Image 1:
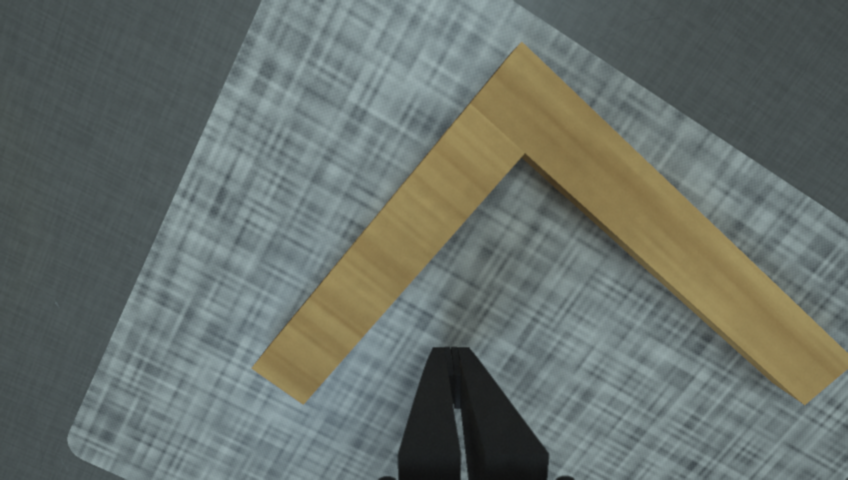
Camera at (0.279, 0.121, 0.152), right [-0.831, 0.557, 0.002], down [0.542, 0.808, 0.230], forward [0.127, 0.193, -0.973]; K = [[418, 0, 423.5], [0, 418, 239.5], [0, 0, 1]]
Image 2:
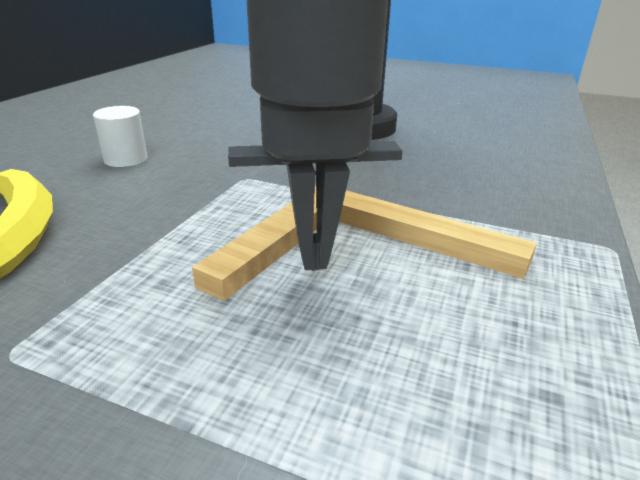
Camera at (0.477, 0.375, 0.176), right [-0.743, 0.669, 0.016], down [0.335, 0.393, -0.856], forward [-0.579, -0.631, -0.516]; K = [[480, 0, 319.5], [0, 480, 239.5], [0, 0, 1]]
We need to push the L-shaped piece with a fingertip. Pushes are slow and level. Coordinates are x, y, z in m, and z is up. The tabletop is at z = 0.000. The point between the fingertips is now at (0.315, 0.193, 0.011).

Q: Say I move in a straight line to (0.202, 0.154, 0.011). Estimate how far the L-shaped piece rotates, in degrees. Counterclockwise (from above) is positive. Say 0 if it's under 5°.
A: 0
